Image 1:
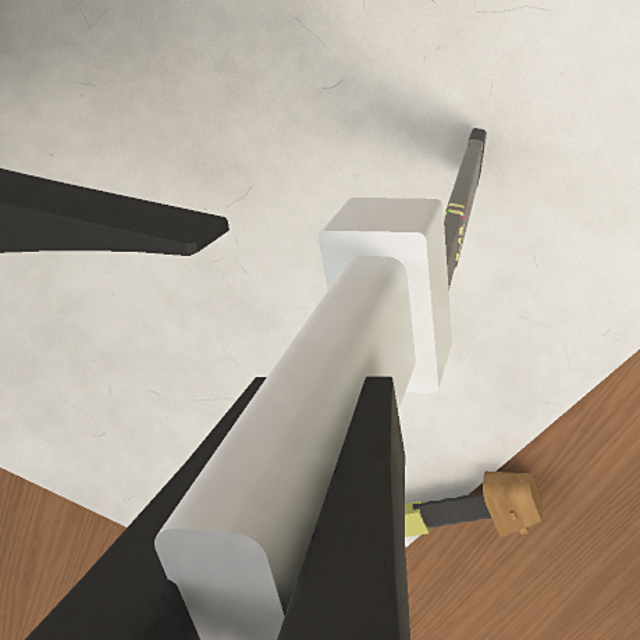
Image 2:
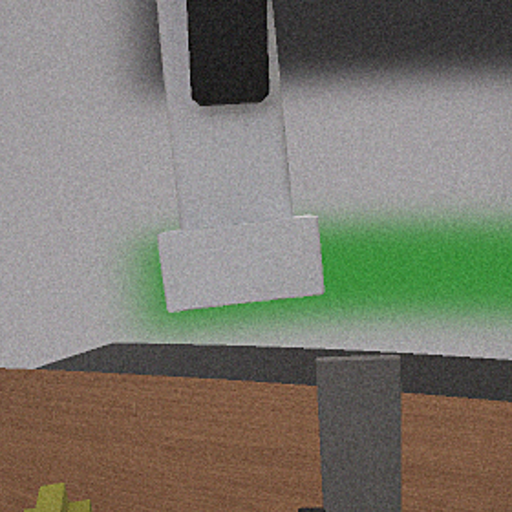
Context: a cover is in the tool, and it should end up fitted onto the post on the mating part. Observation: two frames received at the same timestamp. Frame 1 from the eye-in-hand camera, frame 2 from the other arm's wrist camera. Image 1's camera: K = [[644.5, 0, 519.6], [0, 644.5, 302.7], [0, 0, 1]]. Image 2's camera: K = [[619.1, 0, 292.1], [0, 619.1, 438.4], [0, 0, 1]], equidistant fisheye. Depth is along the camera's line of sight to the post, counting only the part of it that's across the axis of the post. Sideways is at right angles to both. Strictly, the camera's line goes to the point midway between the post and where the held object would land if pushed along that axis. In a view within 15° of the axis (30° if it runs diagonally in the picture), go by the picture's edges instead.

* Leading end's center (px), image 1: (402,275)
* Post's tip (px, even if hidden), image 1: (424,332)
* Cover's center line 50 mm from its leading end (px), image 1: (278,522)
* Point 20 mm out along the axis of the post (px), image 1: (405,400)
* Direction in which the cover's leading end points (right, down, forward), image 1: [0.07, -0.49, 0.87]
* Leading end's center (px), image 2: (245,296)
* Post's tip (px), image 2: (357,358)
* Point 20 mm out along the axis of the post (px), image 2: (353,247)
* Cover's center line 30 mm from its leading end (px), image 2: (226,126)
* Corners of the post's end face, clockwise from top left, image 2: (316,357), (399,354), (400,358), (315,361)
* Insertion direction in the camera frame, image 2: [0.06, 0.94, 0.34]
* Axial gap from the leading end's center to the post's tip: 12.5 mm
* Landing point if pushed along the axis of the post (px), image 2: (250,366)
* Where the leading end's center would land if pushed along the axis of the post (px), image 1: (416,241)
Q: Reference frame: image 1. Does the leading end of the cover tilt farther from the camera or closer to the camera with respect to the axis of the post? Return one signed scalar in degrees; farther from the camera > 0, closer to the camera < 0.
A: +1
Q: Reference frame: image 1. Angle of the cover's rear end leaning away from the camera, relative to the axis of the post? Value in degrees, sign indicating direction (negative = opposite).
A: -1
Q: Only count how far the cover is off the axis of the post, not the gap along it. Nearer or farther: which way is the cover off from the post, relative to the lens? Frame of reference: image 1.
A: Nearer
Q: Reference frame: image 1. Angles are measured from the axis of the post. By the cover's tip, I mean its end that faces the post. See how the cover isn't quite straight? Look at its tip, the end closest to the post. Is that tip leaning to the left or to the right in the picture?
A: Right
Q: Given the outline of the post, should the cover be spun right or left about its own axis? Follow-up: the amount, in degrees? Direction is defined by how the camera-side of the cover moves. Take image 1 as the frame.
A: Right, 10°
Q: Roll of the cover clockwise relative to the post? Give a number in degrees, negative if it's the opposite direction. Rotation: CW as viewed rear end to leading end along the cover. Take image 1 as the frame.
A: -10
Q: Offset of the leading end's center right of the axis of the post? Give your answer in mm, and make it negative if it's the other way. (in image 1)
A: -6.6
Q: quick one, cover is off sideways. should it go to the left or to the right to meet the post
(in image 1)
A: to the right
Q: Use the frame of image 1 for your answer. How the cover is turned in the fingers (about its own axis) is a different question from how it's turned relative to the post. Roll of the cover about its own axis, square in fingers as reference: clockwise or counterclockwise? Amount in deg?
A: Clockwise, 1°
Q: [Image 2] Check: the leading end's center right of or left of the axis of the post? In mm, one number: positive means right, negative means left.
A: -19.3
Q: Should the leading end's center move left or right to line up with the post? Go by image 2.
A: Right
